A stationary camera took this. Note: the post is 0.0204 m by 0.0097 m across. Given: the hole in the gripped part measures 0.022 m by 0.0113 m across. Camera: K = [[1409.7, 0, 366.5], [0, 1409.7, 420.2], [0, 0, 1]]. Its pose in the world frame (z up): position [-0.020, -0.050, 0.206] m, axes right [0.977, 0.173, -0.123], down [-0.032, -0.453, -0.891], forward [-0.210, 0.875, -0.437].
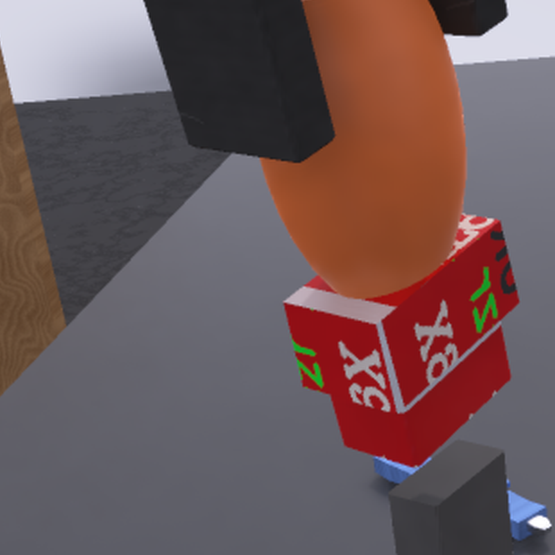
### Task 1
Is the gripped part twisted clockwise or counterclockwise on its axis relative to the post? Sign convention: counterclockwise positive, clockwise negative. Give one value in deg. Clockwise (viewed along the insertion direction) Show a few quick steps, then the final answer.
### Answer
Across its leading end, its midline runs from (392, 401) to (467, 422)
Matched to the post, that would run from (390, 403) to (469, 420)
So it's rolled about 4° clockwise
Final answer: -4

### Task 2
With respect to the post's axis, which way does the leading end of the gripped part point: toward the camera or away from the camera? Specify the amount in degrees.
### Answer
away, 9 deg

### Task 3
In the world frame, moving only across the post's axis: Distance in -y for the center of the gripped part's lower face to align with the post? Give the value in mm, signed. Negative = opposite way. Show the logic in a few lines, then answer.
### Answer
Move right ≈ 1.8 mm, along [0.98, 0.18, 0.00]
Move away from the camera ≈ 3.1 mm, along [-0.18, 0.98, 0.00]
y: 1.8 × 0.18 + 3.1 × 0.98 = 3.4 mm
Final answer: -3.4

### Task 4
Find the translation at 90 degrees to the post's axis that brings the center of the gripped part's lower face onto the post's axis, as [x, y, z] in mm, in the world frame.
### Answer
[1.2, 3.3, 0.0]

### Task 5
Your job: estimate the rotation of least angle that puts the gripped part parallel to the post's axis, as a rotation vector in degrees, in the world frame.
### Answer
[-9, 4, 0]

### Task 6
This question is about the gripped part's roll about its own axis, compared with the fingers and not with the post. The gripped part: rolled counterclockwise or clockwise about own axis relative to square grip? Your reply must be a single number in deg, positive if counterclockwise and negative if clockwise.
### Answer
0

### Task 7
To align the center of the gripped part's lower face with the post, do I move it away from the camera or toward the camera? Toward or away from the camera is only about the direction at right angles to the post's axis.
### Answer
away

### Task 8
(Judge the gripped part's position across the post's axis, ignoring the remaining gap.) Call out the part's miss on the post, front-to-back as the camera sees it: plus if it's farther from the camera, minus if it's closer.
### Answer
-3.1 mm

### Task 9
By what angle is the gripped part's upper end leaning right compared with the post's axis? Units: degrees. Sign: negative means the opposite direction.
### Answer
-5

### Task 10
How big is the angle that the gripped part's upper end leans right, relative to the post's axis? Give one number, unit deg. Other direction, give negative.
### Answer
-5
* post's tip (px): (447, 471)
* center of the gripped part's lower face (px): (428, 411)
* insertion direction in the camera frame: [0.12, 0.89, 0.44]
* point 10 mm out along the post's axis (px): (440, 416)
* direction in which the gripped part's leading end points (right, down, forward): [0.21, 0.80, 0.56]

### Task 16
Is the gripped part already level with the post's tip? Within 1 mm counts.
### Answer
no
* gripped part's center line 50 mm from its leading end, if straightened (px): (392, 95)
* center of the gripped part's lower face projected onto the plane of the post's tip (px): (437, 481)
